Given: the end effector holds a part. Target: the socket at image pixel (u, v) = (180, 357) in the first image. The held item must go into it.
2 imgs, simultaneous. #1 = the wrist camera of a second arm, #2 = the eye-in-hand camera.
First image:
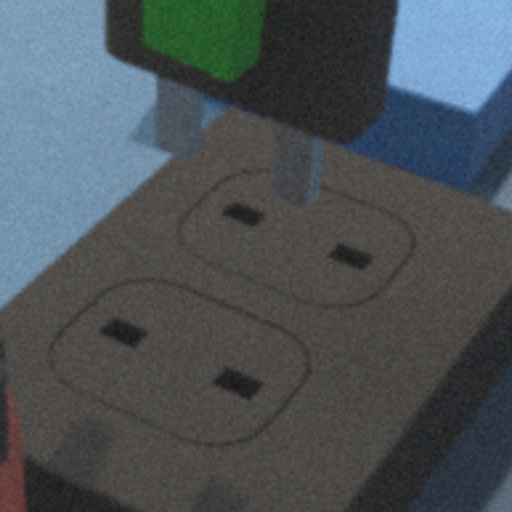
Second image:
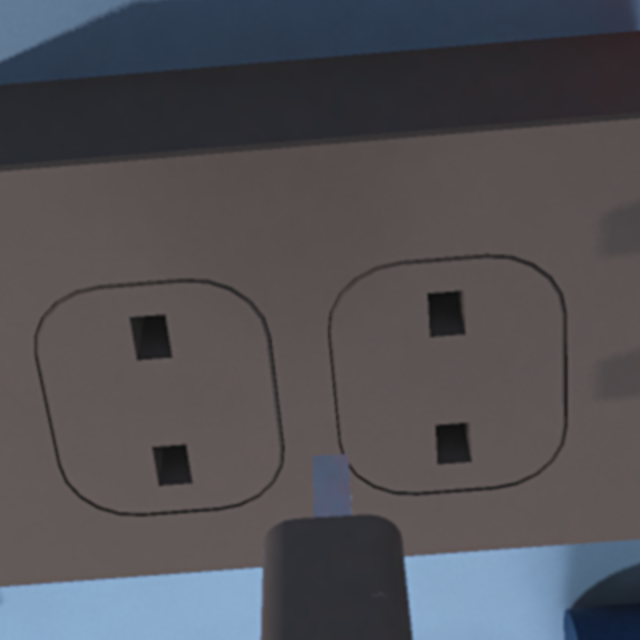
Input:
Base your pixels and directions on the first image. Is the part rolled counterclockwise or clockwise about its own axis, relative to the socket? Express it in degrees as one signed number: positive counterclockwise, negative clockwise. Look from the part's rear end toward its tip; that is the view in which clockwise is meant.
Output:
-1

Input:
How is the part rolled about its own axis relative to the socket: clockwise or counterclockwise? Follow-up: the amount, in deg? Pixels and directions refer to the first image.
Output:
1° clockwise

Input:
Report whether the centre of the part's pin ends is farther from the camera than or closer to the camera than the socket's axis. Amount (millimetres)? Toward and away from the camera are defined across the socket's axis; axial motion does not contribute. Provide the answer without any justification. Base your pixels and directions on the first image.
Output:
14.8 mm farther

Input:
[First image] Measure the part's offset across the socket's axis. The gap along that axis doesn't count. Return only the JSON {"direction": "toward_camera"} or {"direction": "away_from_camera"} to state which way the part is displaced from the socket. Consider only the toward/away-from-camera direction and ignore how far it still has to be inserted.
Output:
{"direction": "away_from_camera"}
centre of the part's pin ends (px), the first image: (235, 173)
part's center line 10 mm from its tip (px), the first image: (238, 120)
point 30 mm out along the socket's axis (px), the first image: (186, 208)
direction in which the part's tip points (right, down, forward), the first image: [-0.05, 0.76, 0.65]
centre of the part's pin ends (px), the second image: (337, 546)
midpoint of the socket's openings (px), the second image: (450, 380)
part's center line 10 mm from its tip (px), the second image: (340, 617)
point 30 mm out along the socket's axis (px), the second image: (481, 553)
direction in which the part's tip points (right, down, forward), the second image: [-0.01, -0.39, 0.92]
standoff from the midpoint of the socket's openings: 26.5 mm
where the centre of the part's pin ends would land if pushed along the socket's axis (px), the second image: (330, 395)
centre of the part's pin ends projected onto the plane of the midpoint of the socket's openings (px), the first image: (226, 301)

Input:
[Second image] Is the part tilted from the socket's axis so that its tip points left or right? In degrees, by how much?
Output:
0°
